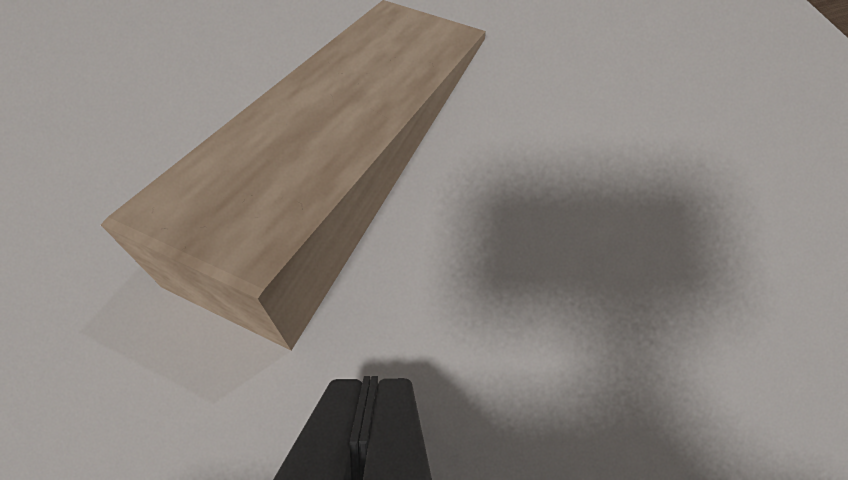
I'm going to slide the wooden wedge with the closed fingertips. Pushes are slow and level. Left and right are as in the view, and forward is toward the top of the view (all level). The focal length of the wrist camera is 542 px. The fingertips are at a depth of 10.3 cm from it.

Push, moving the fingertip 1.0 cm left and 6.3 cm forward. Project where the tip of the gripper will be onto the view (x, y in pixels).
[342, 154]

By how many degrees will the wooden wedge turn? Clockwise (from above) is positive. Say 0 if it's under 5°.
0

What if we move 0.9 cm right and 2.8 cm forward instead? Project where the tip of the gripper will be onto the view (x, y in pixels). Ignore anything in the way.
[420, 280]

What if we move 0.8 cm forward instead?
[374, 371]

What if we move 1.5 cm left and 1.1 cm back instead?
[286, 471]
